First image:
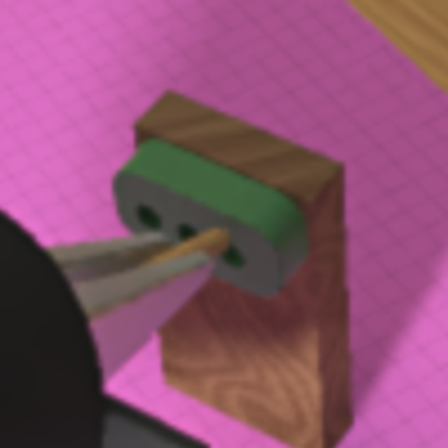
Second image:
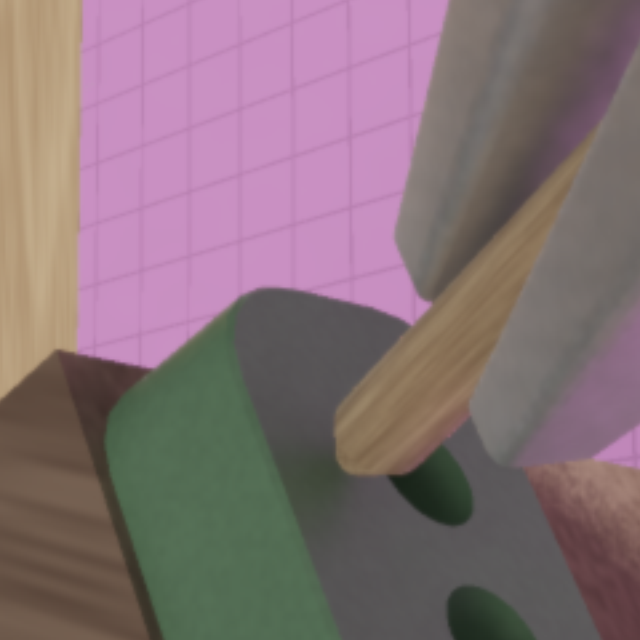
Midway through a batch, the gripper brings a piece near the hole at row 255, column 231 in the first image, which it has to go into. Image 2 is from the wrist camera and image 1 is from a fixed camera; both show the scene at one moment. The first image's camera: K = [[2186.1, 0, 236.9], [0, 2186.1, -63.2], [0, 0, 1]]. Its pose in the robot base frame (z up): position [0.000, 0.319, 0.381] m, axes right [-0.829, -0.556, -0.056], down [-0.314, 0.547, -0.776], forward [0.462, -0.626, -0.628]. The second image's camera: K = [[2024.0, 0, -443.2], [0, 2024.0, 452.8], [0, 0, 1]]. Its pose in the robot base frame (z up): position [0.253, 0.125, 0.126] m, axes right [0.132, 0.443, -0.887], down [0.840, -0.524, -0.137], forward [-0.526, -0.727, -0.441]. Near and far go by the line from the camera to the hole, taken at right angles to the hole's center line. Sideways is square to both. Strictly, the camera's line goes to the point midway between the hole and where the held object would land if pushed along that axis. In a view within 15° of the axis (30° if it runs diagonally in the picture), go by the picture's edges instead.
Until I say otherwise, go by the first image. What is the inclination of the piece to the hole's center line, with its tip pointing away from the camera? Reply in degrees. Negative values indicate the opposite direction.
16

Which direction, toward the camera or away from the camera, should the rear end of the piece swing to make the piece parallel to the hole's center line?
away

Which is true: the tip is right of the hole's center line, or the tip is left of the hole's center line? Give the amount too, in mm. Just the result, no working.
left, 3.6 mm

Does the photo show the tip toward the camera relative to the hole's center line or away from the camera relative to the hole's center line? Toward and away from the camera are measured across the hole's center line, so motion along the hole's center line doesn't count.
toward

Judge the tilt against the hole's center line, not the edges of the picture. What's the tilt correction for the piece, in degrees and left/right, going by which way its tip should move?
15° left

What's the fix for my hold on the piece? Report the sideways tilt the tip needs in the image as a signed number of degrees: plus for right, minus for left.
-15°
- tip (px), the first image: (226, 235)
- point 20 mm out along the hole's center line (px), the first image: (178, 316)
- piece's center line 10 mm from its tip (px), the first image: (197, 250)
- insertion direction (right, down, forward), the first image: [0.56, -0.55, 0.63]
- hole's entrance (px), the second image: (425, 472)
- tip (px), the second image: (354, 458)
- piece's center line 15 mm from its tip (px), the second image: (491, 320)
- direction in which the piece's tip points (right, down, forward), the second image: [-0.11, 0.46, 0.88]
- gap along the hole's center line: 0.5 mm
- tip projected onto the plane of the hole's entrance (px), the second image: (347, 463)
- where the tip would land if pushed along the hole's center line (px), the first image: (228, 234)
